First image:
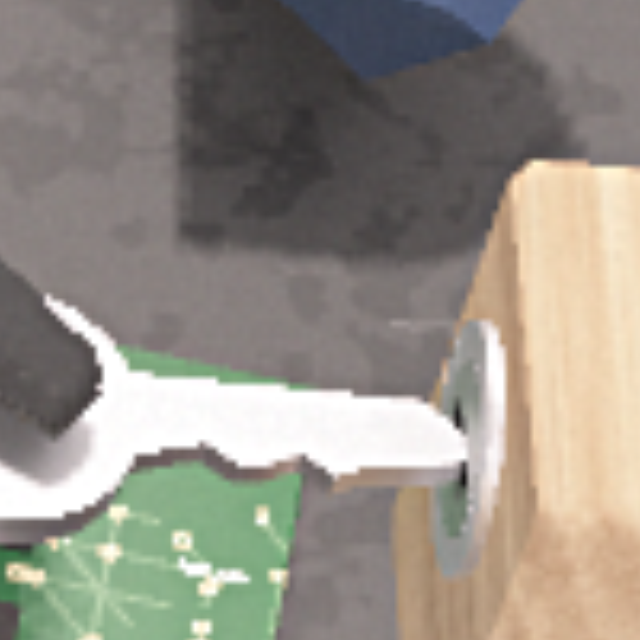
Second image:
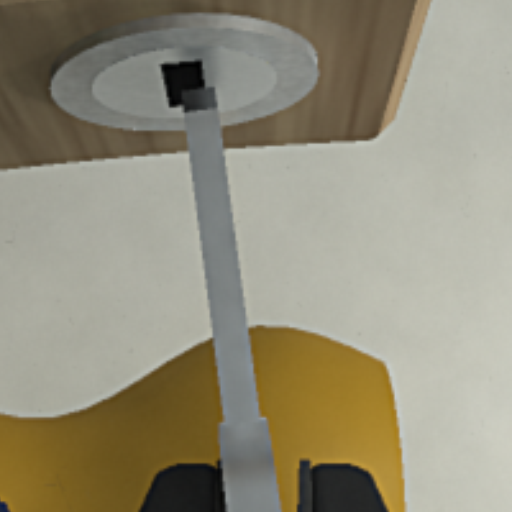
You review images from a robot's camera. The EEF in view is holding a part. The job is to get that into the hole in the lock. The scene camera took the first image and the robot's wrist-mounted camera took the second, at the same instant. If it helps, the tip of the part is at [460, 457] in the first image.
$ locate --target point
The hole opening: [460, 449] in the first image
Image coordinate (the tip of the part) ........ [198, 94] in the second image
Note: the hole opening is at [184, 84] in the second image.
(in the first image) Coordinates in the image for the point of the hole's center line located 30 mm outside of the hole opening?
[95, 419]
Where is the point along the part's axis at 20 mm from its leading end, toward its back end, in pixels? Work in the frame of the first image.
[220, 434]
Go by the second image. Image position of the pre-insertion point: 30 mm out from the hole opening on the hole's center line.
[208, 452]
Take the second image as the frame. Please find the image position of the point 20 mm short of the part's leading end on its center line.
[230, 330]
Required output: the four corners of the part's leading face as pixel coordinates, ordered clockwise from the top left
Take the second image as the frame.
[181, 91], [214, 86], [215, 97], [183, 102]
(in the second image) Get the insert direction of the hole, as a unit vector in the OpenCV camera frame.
[-0.07, -1.00, 0.00]
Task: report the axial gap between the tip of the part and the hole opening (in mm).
0.3
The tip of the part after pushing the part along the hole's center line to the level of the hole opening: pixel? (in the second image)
[198, 91]
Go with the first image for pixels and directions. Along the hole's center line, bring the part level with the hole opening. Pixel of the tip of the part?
[464, 458]
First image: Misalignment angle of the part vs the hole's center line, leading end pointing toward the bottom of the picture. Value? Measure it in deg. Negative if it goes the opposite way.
+0.8
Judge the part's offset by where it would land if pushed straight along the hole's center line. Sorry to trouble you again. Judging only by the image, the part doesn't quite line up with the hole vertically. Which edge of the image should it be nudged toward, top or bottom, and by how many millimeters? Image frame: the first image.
Top, 0.7 mm
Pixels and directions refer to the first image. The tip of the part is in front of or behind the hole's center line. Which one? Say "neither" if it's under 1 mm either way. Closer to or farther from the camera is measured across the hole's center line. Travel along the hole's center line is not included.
In front
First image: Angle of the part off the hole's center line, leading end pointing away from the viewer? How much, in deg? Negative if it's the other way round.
+4.0
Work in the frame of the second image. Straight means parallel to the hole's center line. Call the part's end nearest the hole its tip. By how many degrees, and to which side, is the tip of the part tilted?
3.7° to the left
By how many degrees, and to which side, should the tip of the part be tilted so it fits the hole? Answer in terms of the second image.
3.7° to the right
